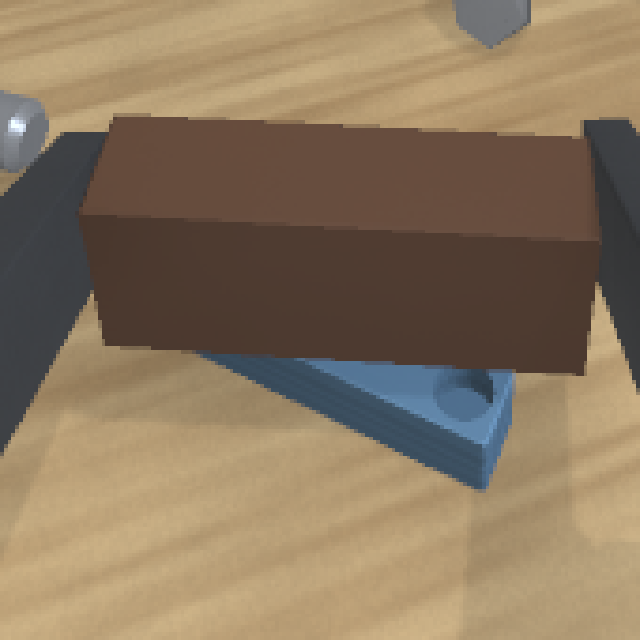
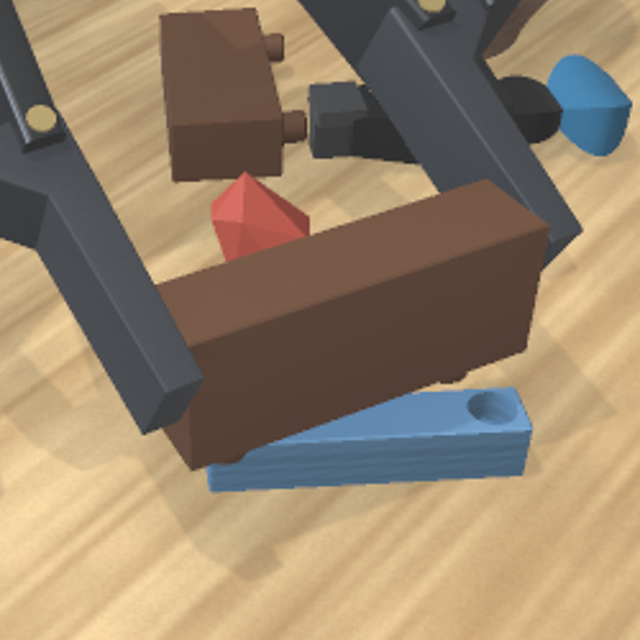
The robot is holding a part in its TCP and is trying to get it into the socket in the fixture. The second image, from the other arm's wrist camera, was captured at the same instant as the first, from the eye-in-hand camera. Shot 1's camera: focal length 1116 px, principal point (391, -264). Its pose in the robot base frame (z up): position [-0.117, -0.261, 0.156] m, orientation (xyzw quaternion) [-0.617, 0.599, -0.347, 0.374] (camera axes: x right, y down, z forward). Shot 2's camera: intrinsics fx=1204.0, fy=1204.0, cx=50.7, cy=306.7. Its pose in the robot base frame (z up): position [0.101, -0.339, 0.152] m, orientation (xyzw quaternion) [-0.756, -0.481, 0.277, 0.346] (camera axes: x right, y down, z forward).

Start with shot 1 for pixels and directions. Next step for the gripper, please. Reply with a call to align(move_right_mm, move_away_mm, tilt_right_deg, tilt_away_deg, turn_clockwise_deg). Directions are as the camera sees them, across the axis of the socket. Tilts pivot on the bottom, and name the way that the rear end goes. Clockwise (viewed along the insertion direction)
align(-3.5, 2.8, -1, 0, 22)
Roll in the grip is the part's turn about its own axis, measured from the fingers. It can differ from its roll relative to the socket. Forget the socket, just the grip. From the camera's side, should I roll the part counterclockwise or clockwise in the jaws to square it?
counterclockwise
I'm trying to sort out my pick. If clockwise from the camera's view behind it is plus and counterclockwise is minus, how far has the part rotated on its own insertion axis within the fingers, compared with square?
4°
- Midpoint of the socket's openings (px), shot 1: (321, 325)
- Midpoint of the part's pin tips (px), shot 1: (348, 337)
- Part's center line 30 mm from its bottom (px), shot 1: (342, 183)
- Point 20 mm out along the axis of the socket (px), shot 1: (314, 229)
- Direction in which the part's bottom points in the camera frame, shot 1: [0.01, 0.88, 0.47]
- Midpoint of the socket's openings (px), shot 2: (364, 415)
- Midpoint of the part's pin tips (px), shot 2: (336, 410)
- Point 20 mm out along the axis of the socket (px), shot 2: (373, 322)
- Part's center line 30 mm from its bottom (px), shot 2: (346, 266)
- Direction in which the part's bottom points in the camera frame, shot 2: [0.10, 0.78, 0.62]
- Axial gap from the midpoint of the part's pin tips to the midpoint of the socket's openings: 1.1 mm
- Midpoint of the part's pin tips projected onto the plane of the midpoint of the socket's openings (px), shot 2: (336, 415)
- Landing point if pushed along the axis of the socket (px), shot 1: (348, 342)
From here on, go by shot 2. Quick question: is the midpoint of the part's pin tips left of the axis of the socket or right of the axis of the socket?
Left
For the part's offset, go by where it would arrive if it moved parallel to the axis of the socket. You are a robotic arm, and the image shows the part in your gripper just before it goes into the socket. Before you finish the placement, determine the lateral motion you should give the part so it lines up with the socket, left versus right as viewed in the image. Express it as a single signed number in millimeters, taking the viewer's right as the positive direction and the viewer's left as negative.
+4.5 mm
